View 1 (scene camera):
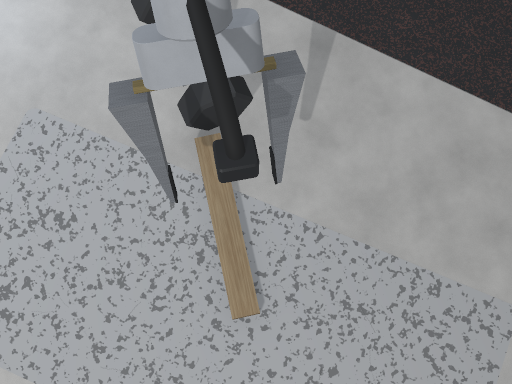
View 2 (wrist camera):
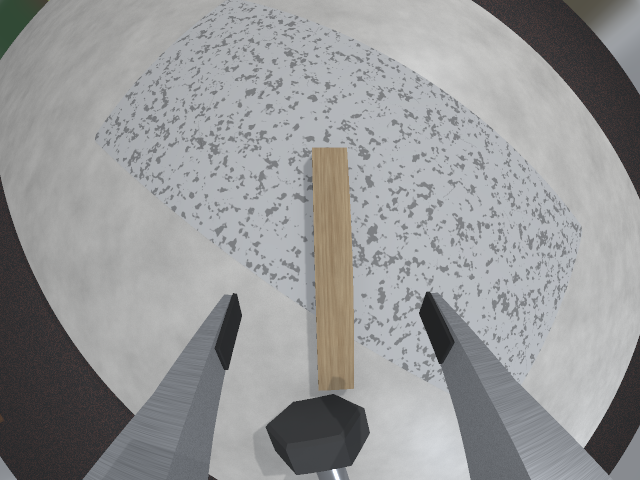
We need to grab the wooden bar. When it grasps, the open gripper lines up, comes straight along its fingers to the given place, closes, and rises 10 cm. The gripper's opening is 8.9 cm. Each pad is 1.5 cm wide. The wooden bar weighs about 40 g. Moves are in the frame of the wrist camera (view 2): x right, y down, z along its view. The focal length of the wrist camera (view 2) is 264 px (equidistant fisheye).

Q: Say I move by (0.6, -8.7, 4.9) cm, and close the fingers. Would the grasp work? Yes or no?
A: No
